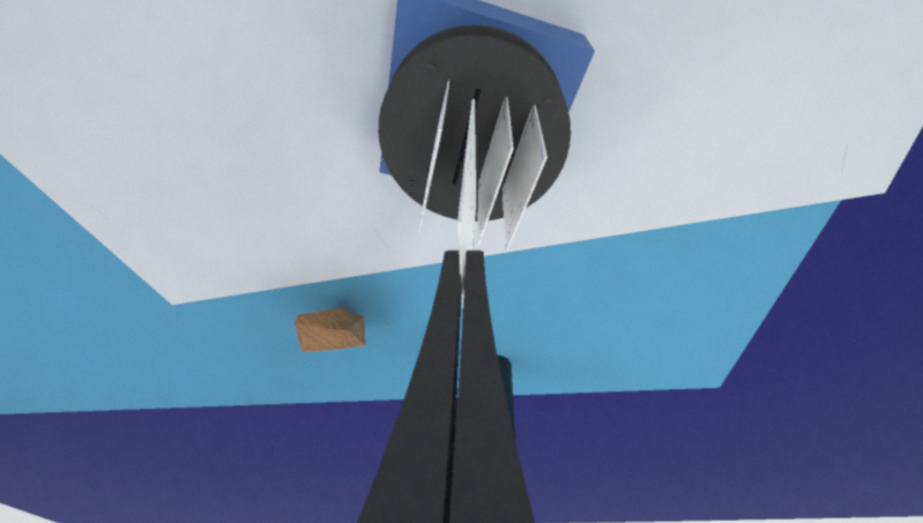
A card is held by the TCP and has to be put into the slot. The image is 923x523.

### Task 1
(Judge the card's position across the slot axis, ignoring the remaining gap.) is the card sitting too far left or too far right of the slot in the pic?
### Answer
too far right
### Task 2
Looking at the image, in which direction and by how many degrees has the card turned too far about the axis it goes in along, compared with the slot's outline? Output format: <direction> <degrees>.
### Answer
counterclockwise 15.4
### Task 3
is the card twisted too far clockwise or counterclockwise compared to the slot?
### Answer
counterclockwise
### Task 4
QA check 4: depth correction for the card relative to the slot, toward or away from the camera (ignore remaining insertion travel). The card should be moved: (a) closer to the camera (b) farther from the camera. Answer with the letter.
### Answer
b
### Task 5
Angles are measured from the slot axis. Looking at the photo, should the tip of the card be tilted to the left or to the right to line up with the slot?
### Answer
To the left.
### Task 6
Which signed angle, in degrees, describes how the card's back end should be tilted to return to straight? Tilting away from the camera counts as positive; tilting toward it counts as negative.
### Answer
-1.5°
